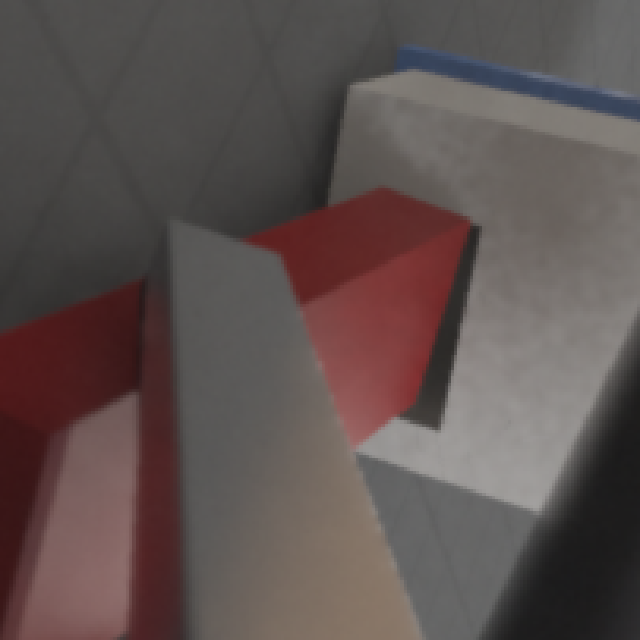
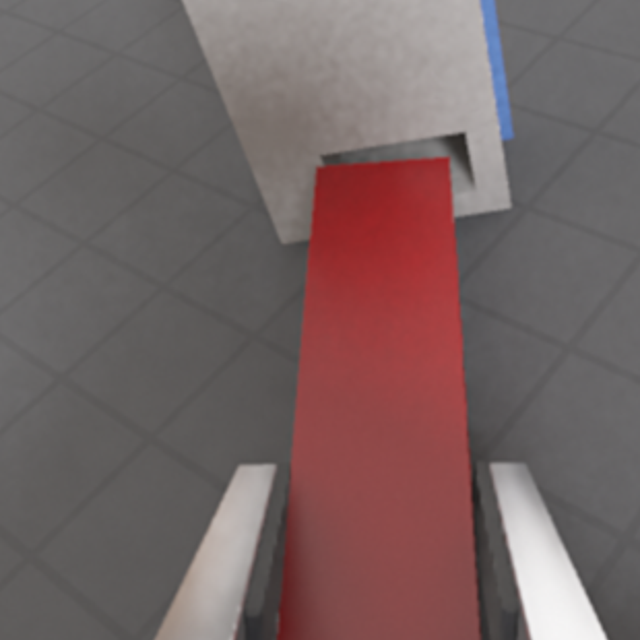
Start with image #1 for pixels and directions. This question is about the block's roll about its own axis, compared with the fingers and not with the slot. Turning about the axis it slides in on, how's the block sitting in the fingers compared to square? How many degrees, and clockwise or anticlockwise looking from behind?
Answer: 7 degrees anticlockwise
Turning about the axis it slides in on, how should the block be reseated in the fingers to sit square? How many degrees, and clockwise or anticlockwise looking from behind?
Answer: 7 degrees clockwise
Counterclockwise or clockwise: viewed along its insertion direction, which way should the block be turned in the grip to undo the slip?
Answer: It should be turned clockwise in the grip.
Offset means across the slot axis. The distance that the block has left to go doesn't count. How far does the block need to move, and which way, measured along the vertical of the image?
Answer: 2.8 mm toward the bottom
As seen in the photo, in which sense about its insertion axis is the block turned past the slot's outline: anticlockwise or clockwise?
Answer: clockwise
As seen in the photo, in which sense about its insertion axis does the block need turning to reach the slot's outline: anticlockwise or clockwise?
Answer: anticlockwise
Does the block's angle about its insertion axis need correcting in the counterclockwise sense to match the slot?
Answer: Yes.
